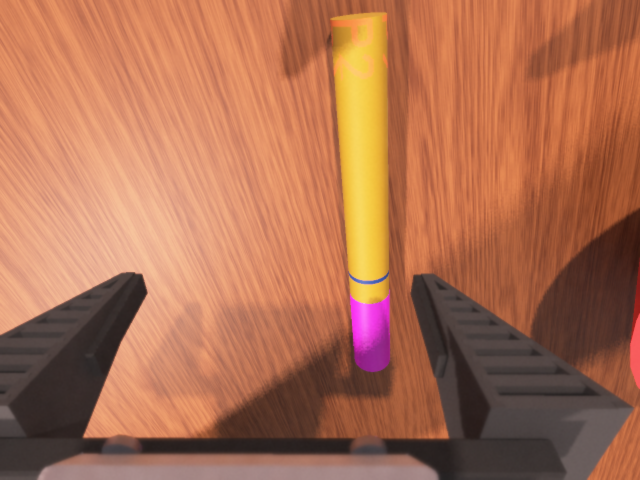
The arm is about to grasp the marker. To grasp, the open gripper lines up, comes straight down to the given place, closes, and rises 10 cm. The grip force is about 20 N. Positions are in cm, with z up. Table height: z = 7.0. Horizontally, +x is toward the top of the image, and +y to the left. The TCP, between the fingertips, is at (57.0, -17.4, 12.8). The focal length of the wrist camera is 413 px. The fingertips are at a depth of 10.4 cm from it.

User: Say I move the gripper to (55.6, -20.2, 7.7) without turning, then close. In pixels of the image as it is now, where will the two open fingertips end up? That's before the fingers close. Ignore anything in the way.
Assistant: (278, 227) and (457, 228)

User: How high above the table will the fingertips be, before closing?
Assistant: 0.7 cm

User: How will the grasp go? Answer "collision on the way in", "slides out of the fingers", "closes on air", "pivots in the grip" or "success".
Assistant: success

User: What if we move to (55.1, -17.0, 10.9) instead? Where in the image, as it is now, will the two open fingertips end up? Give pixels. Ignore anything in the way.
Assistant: (170, 291) and (382, 292)

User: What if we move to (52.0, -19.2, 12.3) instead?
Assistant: (240, 392) and (445, 393)

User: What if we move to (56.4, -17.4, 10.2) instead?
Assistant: (180, 245) and (393, 246)

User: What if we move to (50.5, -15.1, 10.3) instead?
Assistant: (149, 373) and (322, 374)

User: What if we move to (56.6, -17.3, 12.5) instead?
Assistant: (151, 288) and (405, 289)

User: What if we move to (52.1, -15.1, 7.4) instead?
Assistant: (163, 295) and (321, 295)

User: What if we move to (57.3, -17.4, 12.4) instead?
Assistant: (148, 264) and (410, 265)
